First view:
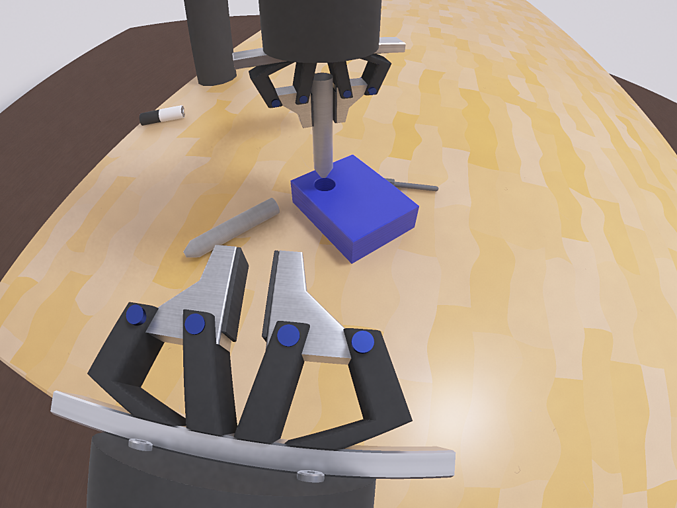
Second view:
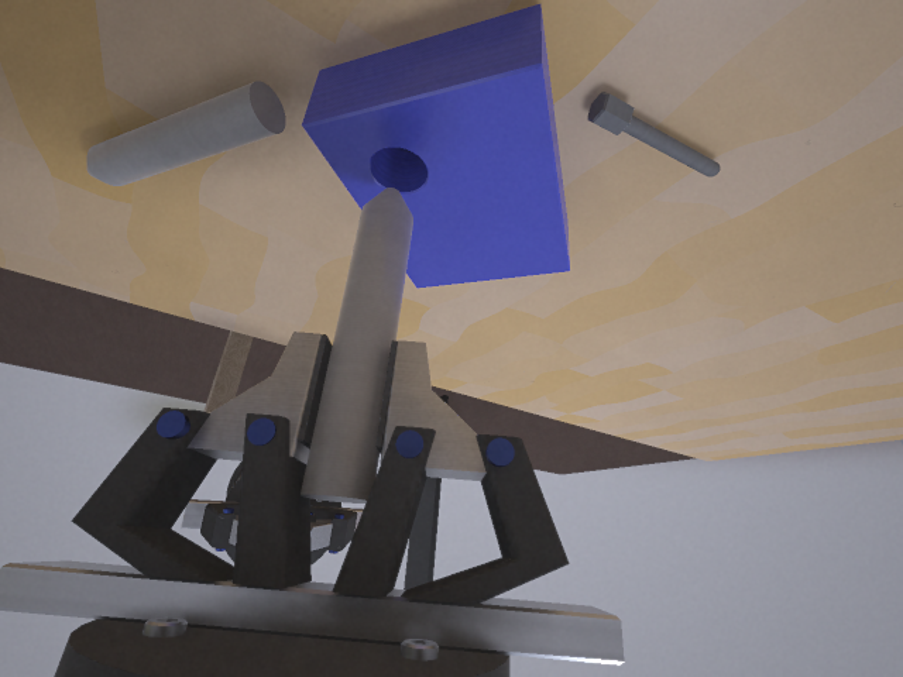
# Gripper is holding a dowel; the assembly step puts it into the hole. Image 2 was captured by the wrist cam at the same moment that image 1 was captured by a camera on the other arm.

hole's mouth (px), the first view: (324, 184)
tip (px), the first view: (323, 176)
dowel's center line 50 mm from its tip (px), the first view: (322, 108)
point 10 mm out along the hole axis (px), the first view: (324, 172)
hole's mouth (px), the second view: (398, 172)
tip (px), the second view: (391, 194)
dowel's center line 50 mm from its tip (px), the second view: (356, 387)
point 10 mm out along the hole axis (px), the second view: (393, 202)
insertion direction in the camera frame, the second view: [0.08, -0.90, 0.43]
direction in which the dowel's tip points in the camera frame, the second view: [0.08, -0.90, 0.43]
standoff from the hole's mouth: 7 mm
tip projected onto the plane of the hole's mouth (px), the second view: (395, 172)
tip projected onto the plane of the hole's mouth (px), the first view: (323, 184)

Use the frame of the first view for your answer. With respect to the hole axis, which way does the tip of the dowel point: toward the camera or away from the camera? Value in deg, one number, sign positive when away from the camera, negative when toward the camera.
0

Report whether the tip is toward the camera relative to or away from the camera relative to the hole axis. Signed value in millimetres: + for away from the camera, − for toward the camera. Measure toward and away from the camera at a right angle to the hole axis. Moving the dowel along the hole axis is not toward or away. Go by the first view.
0

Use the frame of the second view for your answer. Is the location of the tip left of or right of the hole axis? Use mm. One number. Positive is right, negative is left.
-1
